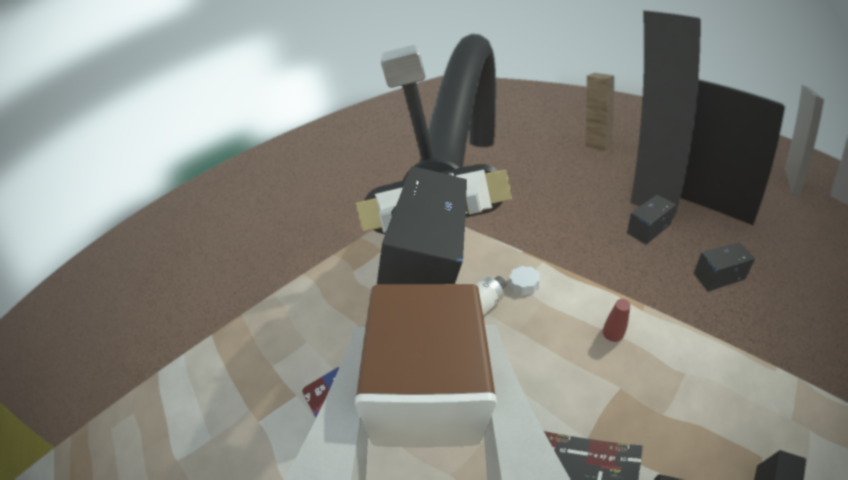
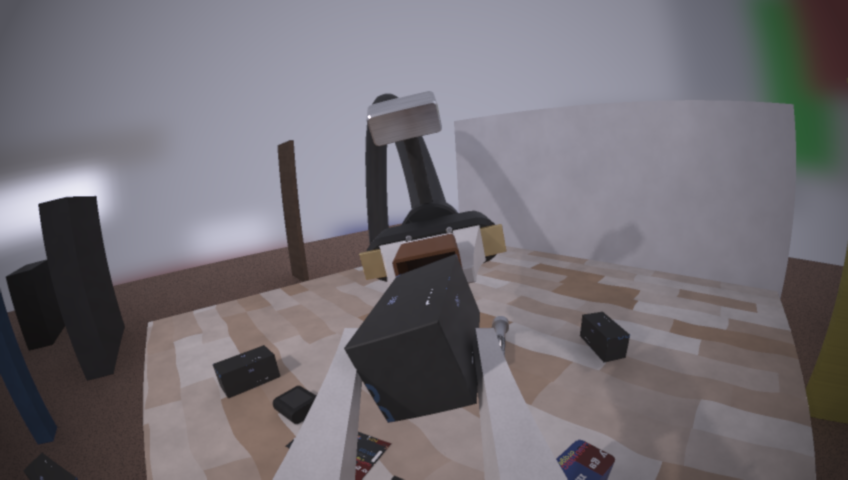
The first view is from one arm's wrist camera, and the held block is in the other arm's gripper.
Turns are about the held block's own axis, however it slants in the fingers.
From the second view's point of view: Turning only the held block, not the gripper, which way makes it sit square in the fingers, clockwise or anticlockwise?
Clockwise
